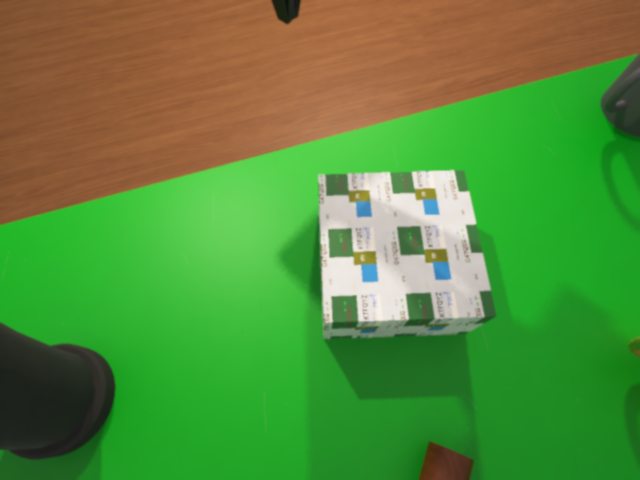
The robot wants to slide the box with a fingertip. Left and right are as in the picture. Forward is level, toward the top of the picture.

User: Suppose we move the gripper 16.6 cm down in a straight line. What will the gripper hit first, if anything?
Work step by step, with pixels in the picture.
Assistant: Path of the gripper's tip: [288, 17] to [299, 165]
Height above the table: 19.6 cm to 3.0 cm
Nothing is in the way.
Answer: Nothing
